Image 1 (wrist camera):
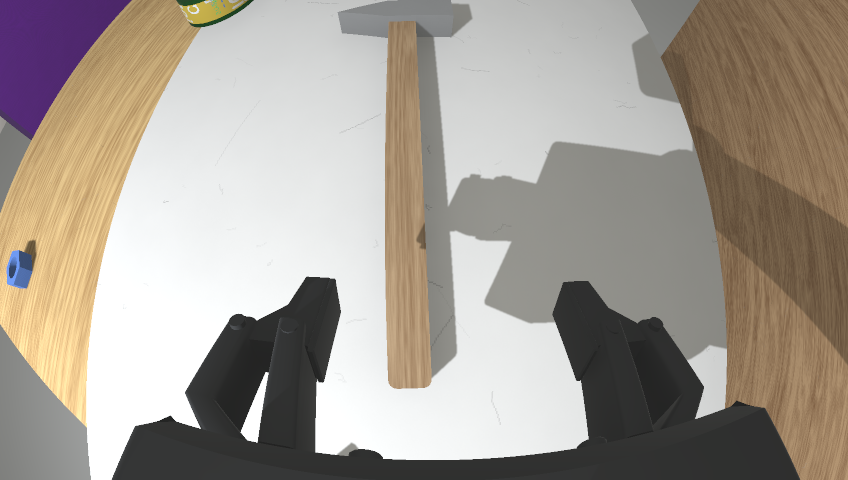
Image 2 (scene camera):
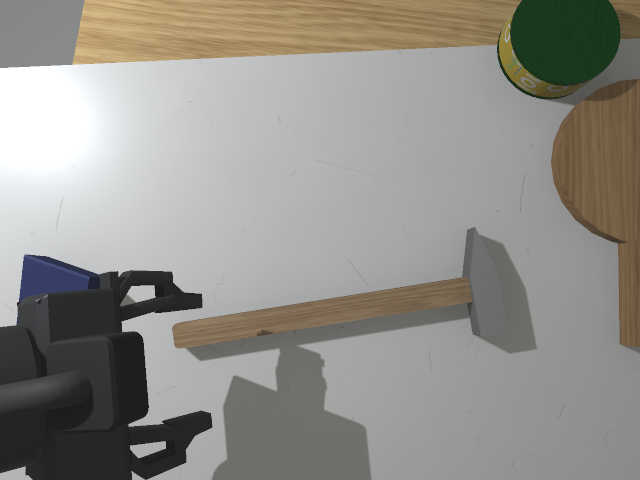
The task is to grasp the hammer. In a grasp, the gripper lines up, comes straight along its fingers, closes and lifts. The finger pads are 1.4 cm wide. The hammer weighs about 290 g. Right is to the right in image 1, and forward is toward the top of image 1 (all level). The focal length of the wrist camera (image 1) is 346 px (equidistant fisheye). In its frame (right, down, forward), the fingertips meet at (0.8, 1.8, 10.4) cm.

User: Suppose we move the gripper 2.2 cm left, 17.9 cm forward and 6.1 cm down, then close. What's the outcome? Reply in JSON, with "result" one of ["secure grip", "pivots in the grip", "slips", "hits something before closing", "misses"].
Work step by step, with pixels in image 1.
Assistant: Open fingertips: (353, 48) and (451, 48)
Their height above the table: 1.0 cm
Way in: clear.
The fingers overlap it by 1.9 cm from their tips.
Width at the pads: 2.0 cm
Once gripped, the pads press on it head-on.
Weight: about 290 g
Center of mass: (405, 34)
The pads can hold that.
Answer: {"result": "secure grip"}

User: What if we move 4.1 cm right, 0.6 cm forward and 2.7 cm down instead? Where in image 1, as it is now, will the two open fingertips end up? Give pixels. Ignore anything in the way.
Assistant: (461, 290) and (616, 288)

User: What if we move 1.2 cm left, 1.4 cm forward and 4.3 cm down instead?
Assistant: (335, 277) and (492, 280)

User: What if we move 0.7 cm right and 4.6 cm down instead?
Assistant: (377, 311) and (532, 312)

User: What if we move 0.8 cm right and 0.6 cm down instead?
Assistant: (366, 298) and (571, 299)

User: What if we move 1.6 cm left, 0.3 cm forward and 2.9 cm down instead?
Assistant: (315, 296) and (490, 301)

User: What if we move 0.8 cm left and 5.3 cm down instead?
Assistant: (346, 311) and (496, 314)

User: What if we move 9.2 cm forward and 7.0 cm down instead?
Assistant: (376, 155) and (493, 159)

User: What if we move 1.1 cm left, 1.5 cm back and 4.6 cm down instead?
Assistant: (335, 342) and (494, 346)
